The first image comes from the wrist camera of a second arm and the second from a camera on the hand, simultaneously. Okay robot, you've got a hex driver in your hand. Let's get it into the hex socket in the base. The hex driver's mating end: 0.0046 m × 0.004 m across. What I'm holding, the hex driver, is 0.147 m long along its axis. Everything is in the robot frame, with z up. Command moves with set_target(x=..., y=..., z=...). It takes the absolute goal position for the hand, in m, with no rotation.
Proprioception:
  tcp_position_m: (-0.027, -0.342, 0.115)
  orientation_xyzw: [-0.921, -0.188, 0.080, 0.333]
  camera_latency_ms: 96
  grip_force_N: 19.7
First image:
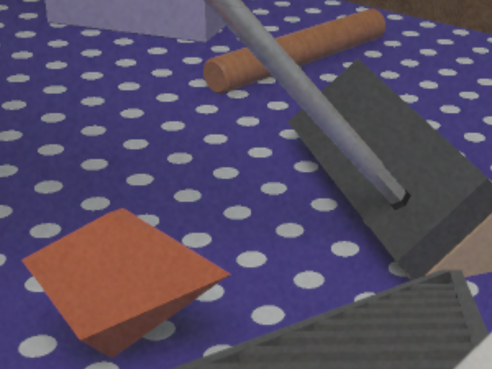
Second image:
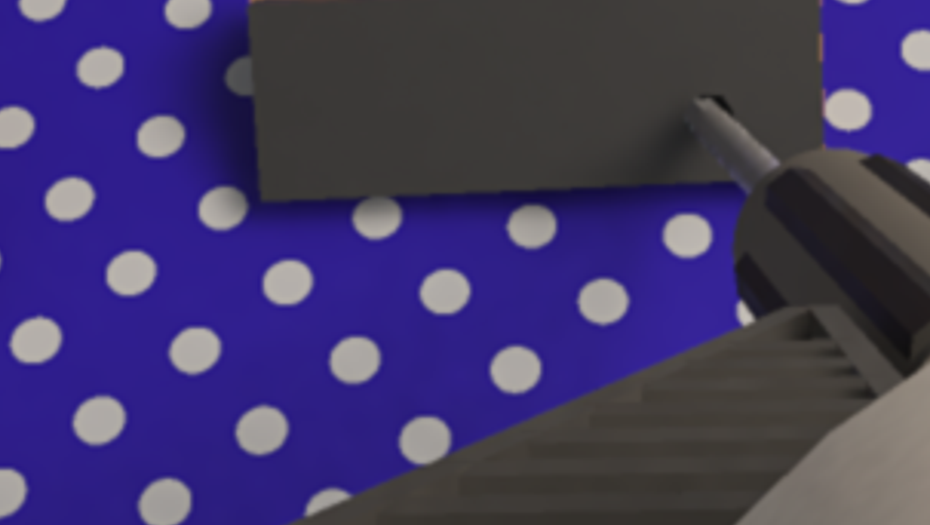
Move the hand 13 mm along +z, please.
set_target(x=-0.027, y=-0.342, z=0.128)
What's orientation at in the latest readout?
[-0.921, -0.188, 0.080, 0.333]
